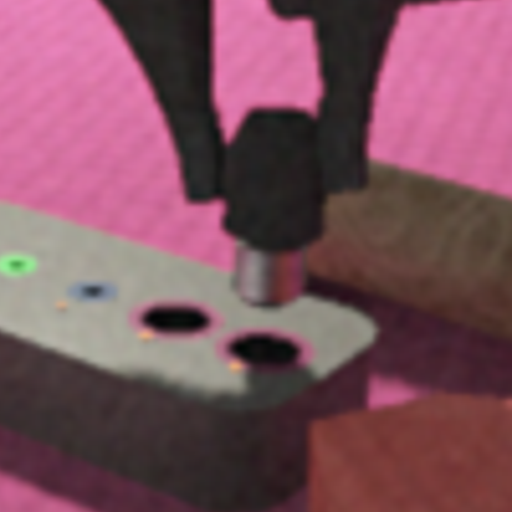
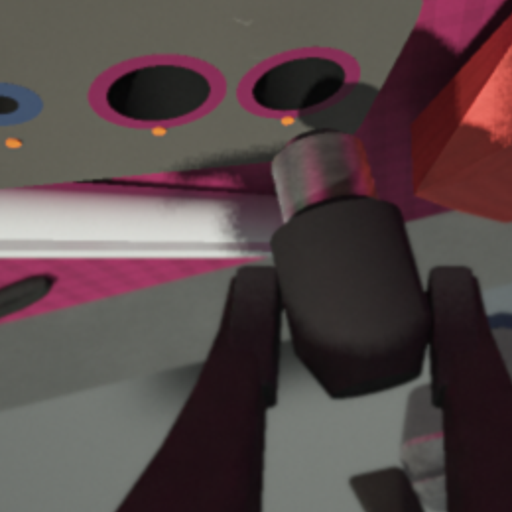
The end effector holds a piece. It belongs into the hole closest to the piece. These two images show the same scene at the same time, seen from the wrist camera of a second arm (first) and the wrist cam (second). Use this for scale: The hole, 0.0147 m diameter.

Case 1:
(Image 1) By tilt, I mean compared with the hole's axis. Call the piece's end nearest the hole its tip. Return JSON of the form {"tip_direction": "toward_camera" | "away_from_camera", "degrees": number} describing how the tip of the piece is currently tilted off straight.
{"tip_direction": "toward_camera", "degrees": 3}
